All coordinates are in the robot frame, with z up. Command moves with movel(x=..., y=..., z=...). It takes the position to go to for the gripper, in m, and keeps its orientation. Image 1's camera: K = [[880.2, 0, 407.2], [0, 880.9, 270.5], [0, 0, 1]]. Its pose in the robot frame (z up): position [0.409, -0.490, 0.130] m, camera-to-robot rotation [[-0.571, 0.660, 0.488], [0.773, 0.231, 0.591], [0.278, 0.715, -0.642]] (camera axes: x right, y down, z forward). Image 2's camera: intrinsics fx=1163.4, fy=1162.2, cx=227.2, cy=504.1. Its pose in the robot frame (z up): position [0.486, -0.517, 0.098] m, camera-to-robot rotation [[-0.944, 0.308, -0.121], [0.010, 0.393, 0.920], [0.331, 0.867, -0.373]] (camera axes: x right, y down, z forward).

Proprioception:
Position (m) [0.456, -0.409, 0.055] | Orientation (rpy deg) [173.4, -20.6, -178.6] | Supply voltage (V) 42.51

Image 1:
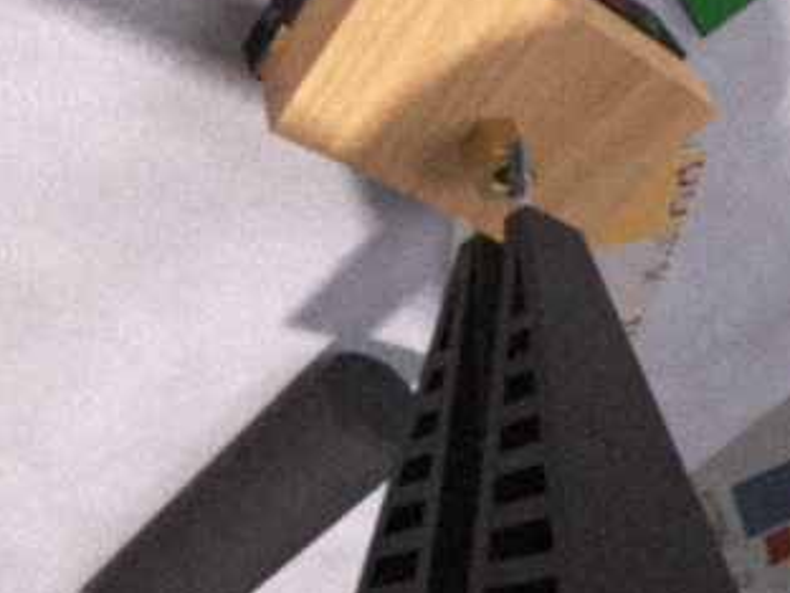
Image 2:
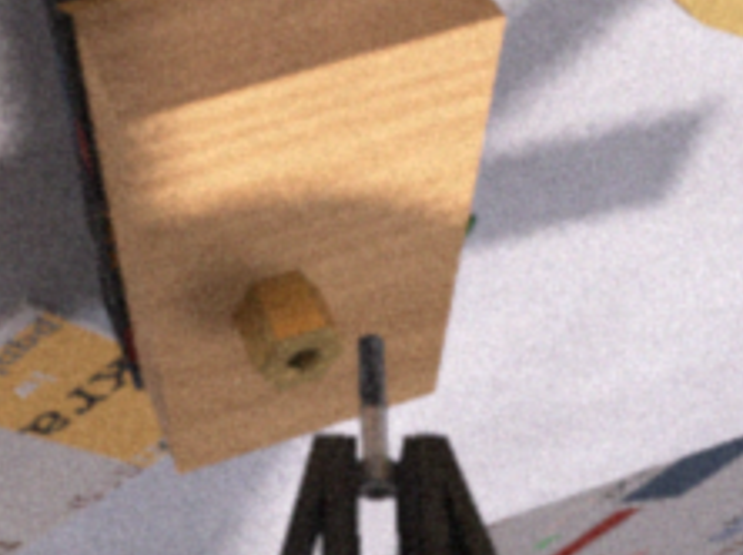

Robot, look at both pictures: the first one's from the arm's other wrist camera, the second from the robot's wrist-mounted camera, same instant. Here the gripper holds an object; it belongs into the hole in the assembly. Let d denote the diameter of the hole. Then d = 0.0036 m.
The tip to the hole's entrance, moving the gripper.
movel(x=0.463, y=-0.404, z=0.052)

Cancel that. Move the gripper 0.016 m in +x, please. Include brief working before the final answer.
Now at [0.456, -0.409, 0.055]
Move by [0.016, 0.000, 0.000]
x: 0.456 + 0.016 = 0.472
y: -0.409 + 0.000 = -0.409
z: 0.055 + 0.000 = 0.055
Answer: movel(x=0.472, y=-0.409, z=0.055)

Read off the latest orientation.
[173.4, -20.6, -178.6]
